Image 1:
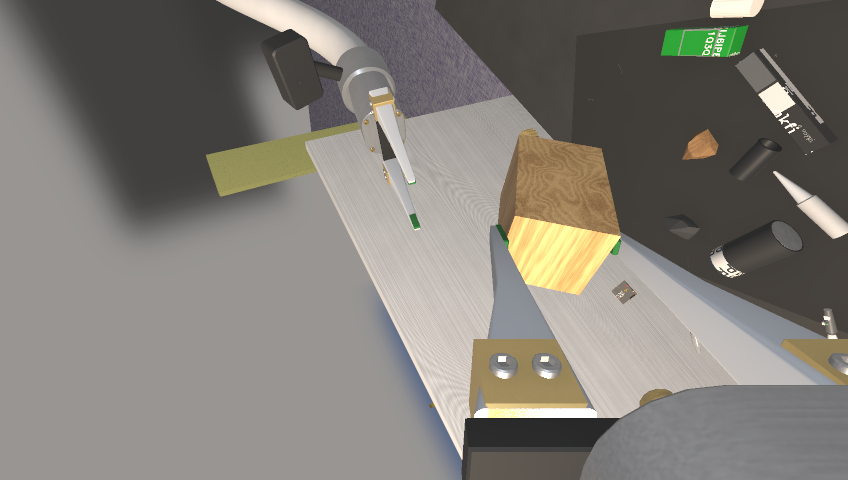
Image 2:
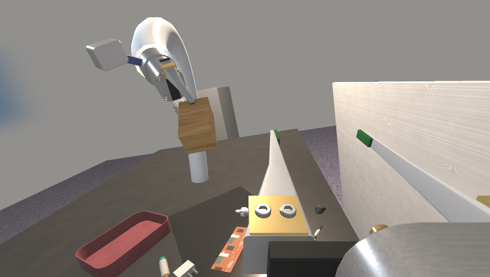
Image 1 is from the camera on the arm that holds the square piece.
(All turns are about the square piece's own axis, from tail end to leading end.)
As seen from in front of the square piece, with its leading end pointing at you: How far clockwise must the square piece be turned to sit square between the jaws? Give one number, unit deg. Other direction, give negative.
4.4
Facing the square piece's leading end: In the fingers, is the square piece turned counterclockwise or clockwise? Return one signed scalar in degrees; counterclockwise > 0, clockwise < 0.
4.4
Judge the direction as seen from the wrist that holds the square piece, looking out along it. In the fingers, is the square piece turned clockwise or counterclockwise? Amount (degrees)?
Clockwise, 4.4°
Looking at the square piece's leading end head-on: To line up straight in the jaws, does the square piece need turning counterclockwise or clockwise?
Clockwise
